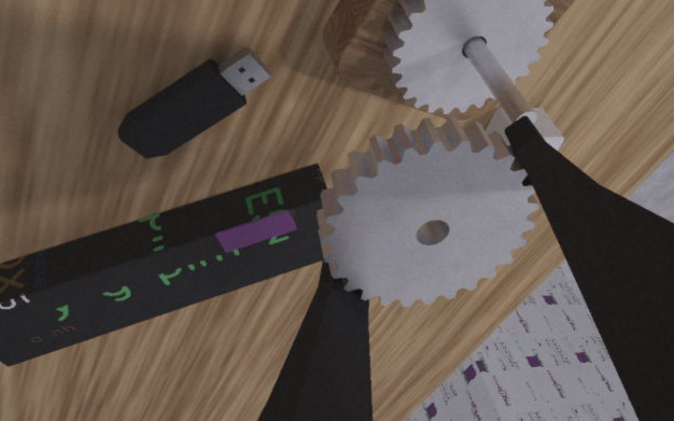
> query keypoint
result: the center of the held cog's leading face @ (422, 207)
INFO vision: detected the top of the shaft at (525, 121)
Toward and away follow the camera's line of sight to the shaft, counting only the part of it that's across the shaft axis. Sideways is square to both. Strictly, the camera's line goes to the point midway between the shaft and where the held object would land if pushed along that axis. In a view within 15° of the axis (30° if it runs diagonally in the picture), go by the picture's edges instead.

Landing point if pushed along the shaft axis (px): (401, 163)
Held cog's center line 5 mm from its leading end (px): (427, 220)
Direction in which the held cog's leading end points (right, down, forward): [-0.22, -0.63, 0.75]
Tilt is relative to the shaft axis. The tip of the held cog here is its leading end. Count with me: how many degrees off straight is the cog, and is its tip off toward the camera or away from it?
11 degrees, away from the camera.
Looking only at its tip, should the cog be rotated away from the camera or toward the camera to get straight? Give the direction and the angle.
Toward the camera, 11°
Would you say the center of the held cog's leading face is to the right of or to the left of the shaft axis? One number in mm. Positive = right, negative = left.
-34.9
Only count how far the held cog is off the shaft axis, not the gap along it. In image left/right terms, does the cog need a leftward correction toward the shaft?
No
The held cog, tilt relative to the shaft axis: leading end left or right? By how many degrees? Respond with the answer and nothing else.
Right, 1 degree
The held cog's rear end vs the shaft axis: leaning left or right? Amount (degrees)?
Left, 1 degree
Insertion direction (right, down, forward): [-0.32, -0.73, 0.61]
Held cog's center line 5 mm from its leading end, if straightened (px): (429, 221)
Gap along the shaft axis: 16.0 mm
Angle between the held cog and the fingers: 19 degrees
